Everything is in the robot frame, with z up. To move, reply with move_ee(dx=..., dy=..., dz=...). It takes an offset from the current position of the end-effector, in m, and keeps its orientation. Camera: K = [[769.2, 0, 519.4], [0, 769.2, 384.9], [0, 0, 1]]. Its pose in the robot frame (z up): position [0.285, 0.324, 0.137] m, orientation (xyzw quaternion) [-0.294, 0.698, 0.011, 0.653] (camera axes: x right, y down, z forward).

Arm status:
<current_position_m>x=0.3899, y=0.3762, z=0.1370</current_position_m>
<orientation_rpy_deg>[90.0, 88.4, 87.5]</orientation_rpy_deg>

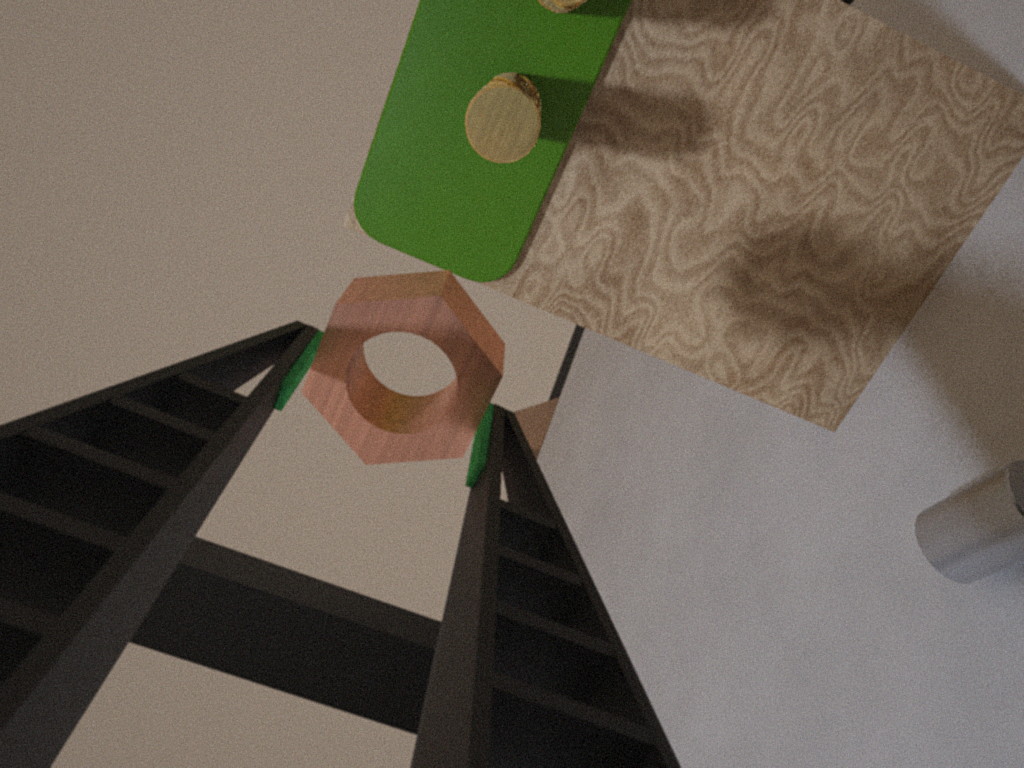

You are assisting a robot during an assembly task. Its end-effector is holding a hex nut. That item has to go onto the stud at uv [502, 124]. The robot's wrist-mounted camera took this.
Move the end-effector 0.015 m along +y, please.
move_ee(dx=0.0000, dy=0.0150, dz=0.0000)
